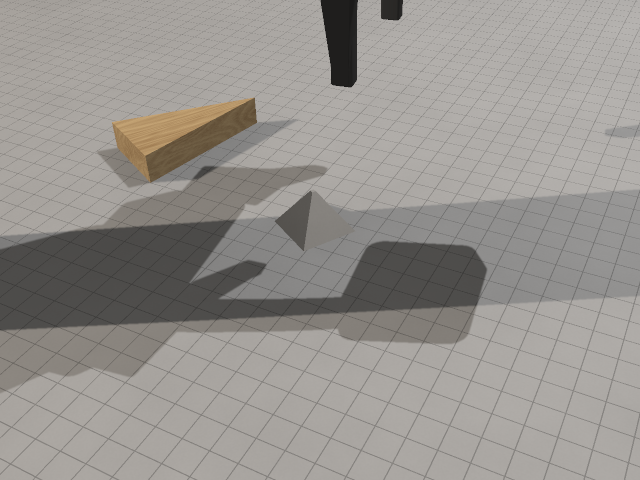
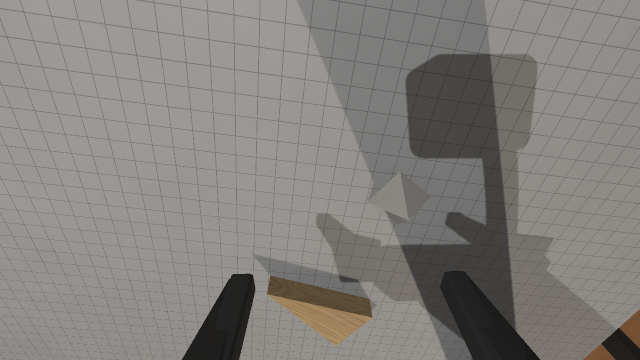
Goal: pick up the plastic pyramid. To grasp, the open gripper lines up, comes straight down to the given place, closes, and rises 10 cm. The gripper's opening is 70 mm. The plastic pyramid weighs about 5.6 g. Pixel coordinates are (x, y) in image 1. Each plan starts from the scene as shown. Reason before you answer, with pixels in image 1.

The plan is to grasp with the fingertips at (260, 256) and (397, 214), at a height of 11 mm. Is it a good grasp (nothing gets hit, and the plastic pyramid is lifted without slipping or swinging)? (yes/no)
Way in: clear.
Between the pads: nothing. They close 12 mm to the side of it.
Answer: no

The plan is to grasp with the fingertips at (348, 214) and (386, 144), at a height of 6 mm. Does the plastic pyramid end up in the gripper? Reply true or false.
Way in: a finger hits the plastic pyramid at (336, 212).
Answer: false
